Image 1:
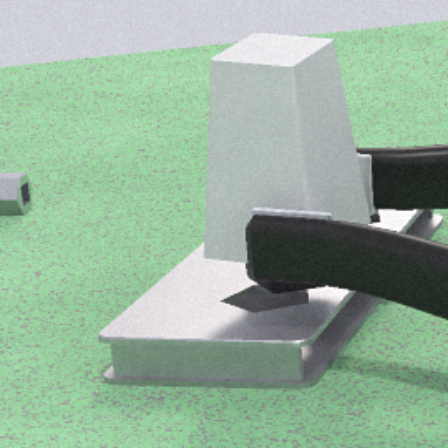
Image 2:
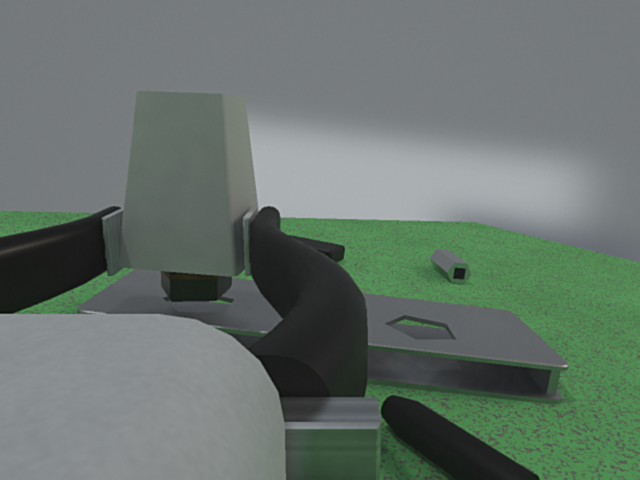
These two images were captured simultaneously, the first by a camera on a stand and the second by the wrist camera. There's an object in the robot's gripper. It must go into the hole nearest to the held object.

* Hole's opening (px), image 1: [268, 297]
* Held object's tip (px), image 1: [292, 277]
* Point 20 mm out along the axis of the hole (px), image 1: [261, 225]
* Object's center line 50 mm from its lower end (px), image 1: [277, 97]
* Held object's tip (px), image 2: [196, 292]
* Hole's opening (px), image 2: [199, 302]
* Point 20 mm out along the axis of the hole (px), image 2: [204, 245]
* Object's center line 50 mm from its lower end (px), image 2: [194, 136]
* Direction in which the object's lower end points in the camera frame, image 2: [-0.04, 0.98, 0.21]
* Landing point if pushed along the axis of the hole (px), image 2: [194, 308]
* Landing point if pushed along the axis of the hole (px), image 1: [294, 297]
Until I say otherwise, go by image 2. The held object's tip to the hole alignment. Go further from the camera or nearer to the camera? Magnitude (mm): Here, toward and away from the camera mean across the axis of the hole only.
Further, 7 mm
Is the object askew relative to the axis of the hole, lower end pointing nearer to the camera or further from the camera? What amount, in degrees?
Further, 1°
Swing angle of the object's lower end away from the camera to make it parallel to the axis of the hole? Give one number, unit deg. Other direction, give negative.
-1
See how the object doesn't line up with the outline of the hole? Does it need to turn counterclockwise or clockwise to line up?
counterclockwise
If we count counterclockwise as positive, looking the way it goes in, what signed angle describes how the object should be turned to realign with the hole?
8°
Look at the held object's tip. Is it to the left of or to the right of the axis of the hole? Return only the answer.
Left
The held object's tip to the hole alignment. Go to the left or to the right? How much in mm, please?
Right, 2 mm
